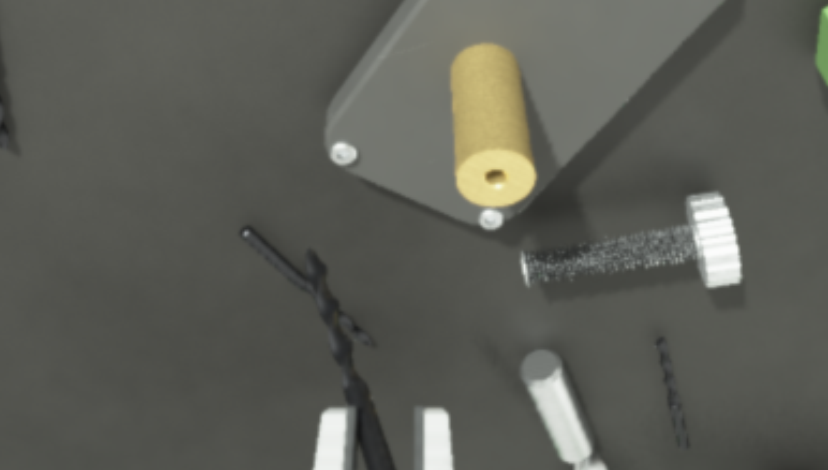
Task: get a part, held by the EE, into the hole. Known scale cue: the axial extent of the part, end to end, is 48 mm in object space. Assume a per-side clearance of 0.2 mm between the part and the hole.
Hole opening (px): (495, 178)
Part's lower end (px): (312, 255)
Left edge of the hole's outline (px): (484, 178)
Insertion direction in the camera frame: [0.00, -0.57, 0.82]
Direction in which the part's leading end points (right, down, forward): [-0.30, -0.41, 0.86]
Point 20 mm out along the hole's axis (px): (505, 277)
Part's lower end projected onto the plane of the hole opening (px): (320, 187)
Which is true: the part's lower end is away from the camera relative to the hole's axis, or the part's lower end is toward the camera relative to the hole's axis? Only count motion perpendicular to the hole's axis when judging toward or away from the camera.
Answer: Away
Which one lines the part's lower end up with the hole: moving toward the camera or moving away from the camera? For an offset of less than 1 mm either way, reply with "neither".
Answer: Toward
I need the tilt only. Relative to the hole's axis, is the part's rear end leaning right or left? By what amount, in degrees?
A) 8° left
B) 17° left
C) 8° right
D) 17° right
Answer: D
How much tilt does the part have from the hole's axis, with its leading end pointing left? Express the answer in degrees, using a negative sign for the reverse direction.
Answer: 17
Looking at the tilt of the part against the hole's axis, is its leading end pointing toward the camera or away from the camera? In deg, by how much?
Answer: Away, 10°
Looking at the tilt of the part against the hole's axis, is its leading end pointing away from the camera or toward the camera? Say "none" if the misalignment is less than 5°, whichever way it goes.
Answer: Away
